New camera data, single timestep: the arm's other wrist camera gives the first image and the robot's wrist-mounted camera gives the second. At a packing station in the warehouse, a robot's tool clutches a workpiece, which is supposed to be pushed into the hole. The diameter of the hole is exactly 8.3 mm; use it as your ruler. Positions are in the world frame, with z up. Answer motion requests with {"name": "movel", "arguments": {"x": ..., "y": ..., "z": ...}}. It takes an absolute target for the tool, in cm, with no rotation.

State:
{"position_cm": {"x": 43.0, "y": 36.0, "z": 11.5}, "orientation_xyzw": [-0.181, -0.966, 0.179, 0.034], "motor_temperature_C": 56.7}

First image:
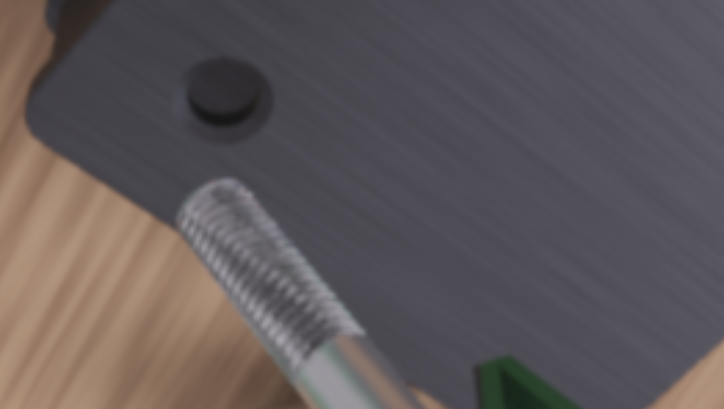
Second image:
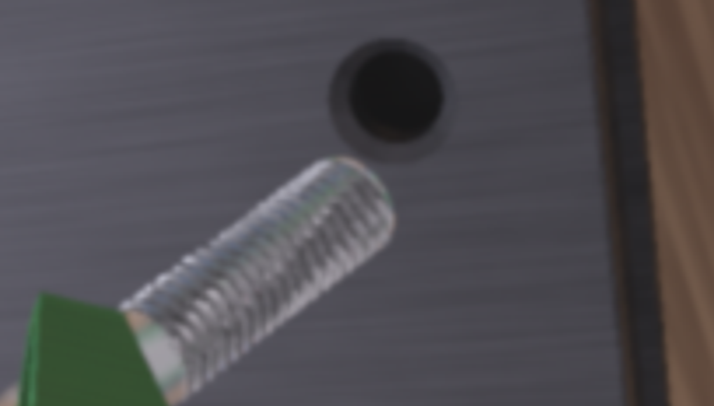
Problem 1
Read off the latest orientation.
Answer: [-0.181, -0.966, 0.179, 0.034]
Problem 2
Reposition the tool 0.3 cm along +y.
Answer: {"name": "movel", "arguments": {"x": 43.0, "y": 36.3, "z": 11.5}}
